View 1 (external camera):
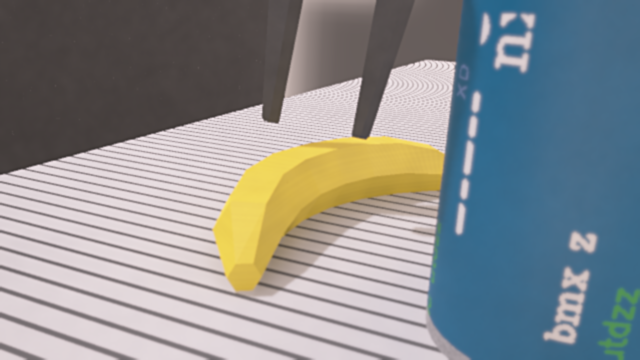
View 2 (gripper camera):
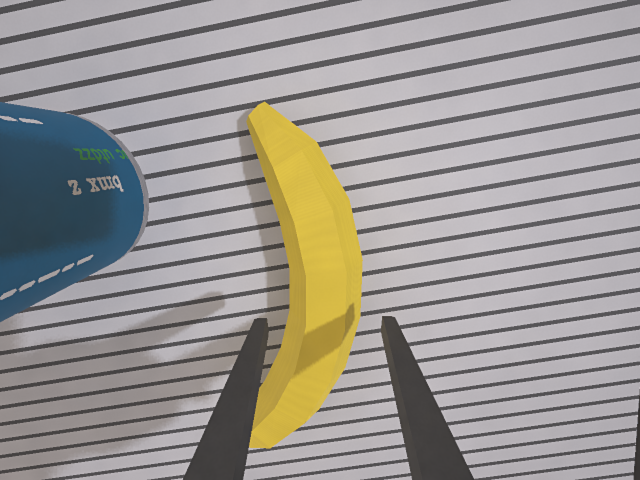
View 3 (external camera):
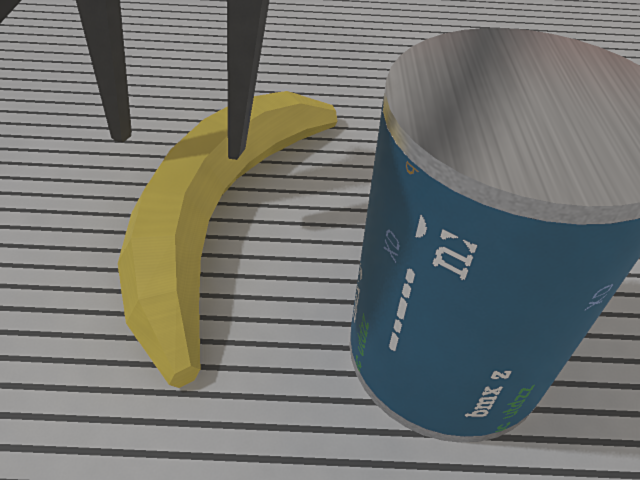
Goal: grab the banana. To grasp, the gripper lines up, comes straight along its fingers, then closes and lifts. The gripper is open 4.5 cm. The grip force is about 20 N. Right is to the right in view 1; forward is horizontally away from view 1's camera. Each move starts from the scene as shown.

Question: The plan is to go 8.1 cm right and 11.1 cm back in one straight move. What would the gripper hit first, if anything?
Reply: The can

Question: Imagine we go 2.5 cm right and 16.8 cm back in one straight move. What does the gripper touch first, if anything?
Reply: The can

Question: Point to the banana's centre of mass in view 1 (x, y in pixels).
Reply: (333, 182)

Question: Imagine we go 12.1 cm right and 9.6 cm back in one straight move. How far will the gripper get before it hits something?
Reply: About 8.4 cm

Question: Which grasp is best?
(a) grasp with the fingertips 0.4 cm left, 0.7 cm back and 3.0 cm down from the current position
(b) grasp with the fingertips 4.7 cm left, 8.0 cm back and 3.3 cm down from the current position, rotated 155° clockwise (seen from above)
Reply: (a)

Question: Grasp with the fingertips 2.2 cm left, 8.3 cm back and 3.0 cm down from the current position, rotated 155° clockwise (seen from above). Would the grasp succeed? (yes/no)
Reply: no
